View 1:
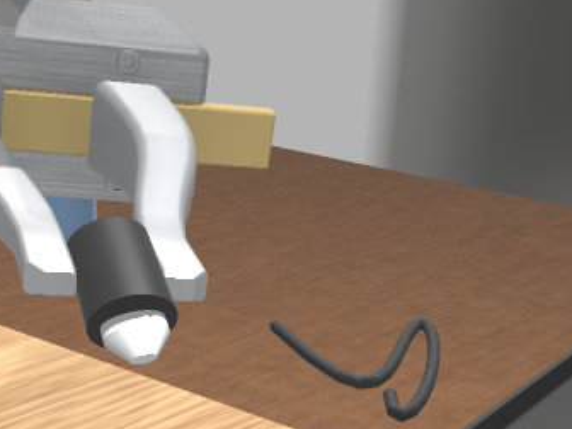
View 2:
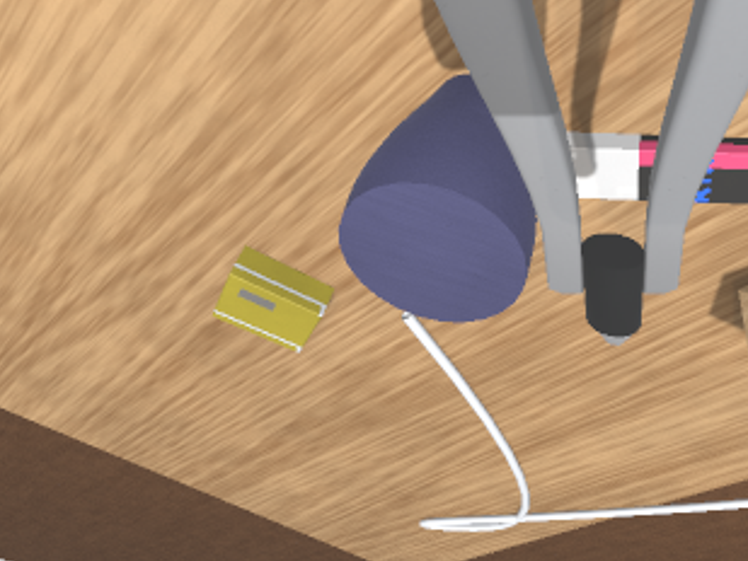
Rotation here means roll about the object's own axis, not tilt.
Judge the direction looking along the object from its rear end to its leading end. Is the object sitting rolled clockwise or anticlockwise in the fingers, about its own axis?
Clockwise
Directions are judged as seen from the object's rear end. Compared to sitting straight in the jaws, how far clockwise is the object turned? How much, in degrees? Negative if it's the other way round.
16
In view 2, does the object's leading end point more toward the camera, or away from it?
Away
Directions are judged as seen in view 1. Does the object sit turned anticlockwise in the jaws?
Yes
